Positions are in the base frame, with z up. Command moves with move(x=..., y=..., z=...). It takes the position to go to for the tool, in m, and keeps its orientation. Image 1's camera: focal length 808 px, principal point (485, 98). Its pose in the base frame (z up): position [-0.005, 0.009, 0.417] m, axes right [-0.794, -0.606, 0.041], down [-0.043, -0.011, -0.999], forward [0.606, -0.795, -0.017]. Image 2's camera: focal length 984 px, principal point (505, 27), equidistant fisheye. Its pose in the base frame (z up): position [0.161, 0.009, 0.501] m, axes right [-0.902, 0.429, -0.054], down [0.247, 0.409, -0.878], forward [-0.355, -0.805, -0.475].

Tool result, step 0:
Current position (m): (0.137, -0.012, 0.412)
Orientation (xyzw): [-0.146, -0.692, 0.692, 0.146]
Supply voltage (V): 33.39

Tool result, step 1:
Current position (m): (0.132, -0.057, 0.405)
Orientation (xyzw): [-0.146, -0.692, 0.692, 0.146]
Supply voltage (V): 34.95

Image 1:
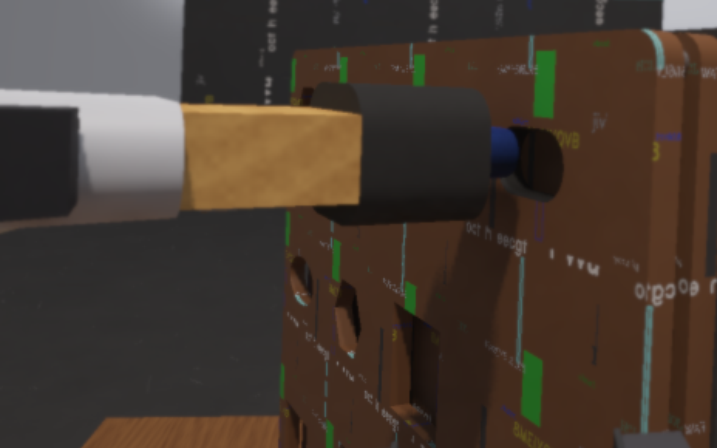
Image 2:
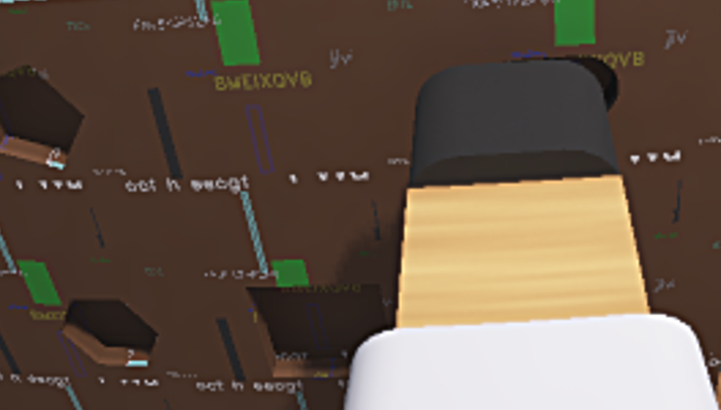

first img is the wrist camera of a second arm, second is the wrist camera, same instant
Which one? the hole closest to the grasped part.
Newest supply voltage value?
34.95 V
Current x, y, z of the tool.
(0.132, -0.057, 0.405)
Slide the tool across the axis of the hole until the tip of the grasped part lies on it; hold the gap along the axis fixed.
move(x=0.125, y=-0.054, z=0.403)
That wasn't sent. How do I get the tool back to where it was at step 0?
move(x=0.137, y=-0.012, z=0.412)
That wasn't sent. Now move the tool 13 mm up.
move(x=0.132, y=-0.057, z=0.418)
